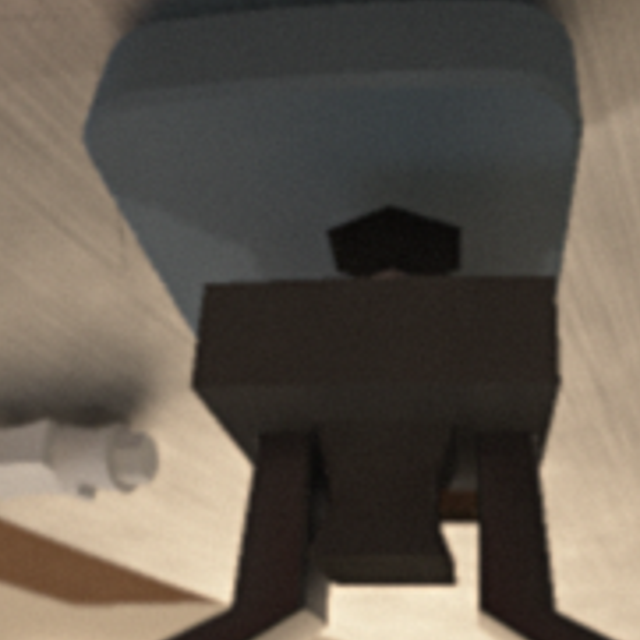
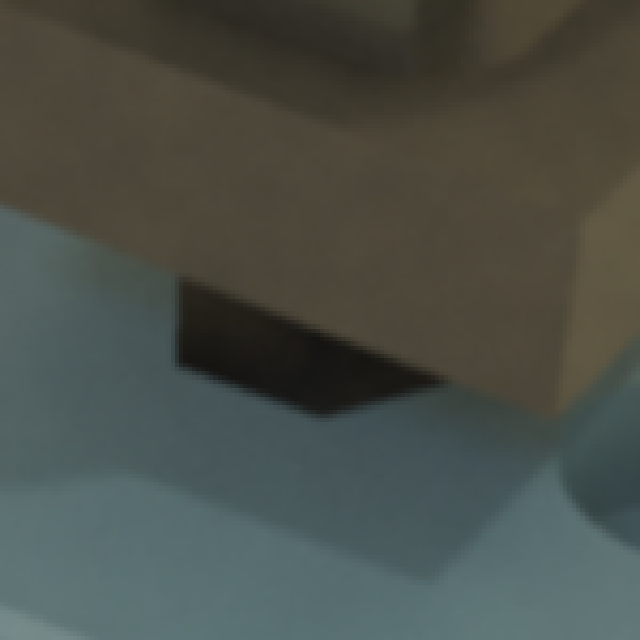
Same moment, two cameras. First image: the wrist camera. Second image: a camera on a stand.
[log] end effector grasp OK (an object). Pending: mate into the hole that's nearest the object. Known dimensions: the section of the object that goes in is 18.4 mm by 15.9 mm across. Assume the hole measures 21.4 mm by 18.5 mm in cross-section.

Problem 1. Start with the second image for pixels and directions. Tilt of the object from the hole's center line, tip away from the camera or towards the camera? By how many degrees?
Away, 1°

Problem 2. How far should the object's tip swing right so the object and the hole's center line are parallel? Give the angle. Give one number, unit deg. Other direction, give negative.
2

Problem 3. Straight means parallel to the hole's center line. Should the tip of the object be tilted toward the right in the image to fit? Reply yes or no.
yes

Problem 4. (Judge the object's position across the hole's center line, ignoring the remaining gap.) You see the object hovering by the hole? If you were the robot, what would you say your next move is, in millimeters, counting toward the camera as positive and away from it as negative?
-2.0 mm

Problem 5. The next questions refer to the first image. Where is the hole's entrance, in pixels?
(396, 250)

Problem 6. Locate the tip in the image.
(395, 294)

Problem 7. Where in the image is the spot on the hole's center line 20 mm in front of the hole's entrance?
(390, 377)

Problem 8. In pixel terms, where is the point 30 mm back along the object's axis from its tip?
(388, 498)

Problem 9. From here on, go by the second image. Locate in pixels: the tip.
(376, 282)

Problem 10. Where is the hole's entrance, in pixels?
(319, 327)

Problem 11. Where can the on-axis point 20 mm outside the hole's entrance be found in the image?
(337, 53)

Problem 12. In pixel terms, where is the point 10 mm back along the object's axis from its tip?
(391, 146)

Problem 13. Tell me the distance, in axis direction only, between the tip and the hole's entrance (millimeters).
5.0 mm

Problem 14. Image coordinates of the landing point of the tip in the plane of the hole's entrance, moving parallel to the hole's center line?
(371, 348)

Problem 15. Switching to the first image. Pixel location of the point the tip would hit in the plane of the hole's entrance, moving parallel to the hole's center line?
(396, 265)
